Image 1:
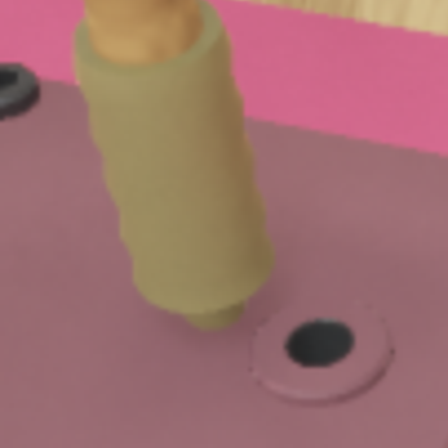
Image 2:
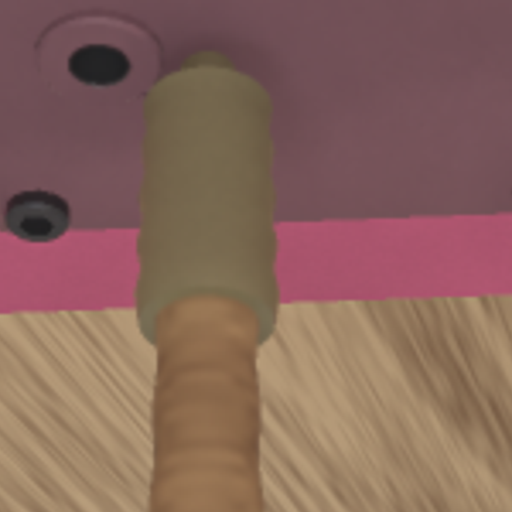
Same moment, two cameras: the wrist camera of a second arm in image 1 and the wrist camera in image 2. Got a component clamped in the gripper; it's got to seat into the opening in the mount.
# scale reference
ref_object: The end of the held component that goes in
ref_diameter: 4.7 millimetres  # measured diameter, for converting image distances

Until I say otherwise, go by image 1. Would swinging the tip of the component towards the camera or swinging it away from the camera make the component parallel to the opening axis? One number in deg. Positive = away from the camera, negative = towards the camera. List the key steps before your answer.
If it were straight, the component would be seen about 48° from end-on
It's seen about 48° from end-on
Its tail end leans 48 - 48 = 0°
So: 0

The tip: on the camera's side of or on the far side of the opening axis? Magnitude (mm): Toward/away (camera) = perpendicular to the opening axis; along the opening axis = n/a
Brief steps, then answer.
Image 1: tip at [215, 309], opening at [319, 342]
Image 2: tip at [207, 69], opening at [99, 65]
Let g be the gap along the axis, d the offset away from image 1's camera, and s the offset to the right in image 1
s ≈ -7.2 mm
In image 1 it looks 3.9 mm out along the axis: 0.73 g + 0.69 d + 0.03 s = 3.9
In image 2 it looks 9.2 mm across the axis (right is positive): 0.69 d - 0.72 s = 9.2
Solving: g = 0.1 mm, d = 5.8 mm
So: 5.8 mm to the far side
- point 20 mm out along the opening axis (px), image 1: [277, 127]
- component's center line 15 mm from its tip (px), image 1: [177, 153]
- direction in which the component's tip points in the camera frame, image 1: [0.04, 0.64, 0.77]
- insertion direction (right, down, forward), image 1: [0.04, 0.64, 0.77]
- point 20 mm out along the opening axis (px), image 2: [84, 261]
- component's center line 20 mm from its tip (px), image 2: [207, 265]
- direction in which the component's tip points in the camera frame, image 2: [0.00, -0.72, 0.70]
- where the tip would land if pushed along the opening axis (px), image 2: [207, 67]
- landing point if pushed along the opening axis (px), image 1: [215, 311]

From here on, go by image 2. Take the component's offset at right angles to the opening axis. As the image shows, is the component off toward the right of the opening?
Yes

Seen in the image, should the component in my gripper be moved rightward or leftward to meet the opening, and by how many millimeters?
Leftward, 9.3 mm
